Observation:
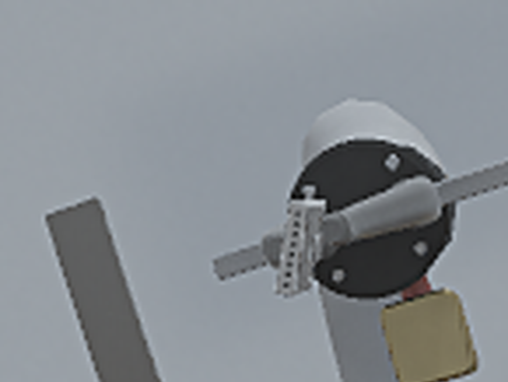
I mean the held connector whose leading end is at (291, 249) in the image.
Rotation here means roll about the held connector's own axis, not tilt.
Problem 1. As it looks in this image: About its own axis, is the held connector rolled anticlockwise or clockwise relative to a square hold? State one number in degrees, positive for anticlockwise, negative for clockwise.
-29

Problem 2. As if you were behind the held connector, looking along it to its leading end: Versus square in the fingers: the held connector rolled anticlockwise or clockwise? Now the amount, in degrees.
anticlockwise, 29°
